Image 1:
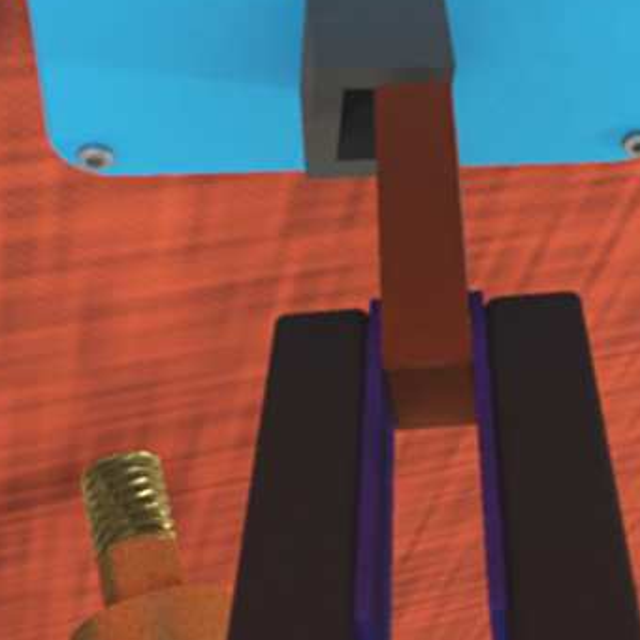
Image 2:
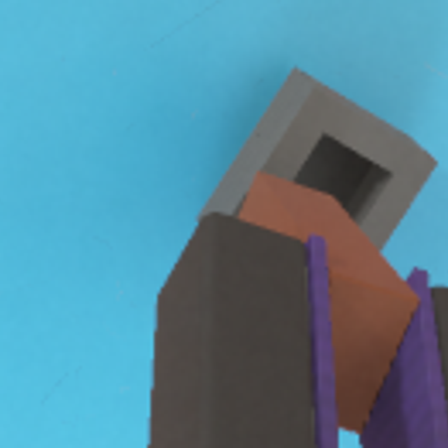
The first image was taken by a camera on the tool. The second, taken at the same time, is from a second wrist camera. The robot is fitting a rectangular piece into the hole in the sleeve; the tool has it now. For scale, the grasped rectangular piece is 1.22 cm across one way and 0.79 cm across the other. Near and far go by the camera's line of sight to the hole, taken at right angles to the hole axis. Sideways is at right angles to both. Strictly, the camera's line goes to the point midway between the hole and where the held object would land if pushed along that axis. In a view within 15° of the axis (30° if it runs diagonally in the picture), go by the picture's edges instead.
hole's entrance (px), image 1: x=377, y=125
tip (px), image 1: x=417, y=117
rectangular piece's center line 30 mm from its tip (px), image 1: x=432, y=379
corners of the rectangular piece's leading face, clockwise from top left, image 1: x=373, y=83, x=451, y=76, x=459, y=149, x=386, y=155
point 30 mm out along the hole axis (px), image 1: x=407, y=377
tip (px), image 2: x=270, y=239
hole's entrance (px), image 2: x=324, y=207
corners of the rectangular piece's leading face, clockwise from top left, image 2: x=257, y=169, x=331, y=195, x=284, y=308, x=209, y=284
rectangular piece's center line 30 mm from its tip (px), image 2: x=341, y=348
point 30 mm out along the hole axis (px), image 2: x=384, y=294
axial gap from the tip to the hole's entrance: 3.0 mm
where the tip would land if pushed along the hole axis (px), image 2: x=266, y=232
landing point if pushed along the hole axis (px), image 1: x=414, y=95
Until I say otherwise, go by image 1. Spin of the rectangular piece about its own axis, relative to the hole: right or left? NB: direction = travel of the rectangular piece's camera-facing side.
left
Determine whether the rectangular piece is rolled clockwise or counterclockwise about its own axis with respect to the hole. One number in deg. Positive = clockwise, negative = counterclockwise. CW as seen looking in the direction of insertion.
-11
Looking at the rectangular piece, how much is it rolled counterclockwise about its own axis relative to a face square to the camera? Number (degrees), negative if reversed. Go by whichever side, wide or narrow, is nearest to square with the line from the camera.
+3
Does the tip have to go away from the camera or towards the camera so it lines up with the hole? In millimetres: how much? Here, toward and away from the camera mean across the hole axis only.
away, 4.4 mm
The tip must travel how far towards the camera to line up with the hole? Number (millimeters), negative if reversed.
-4.4
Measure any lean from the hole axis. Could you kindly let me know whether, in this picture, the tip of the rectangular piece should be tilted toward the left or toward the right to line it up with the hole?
The tip should be tilted toward the left.
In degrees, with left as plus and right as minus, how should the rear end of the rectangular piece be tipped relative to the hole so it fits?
-4°
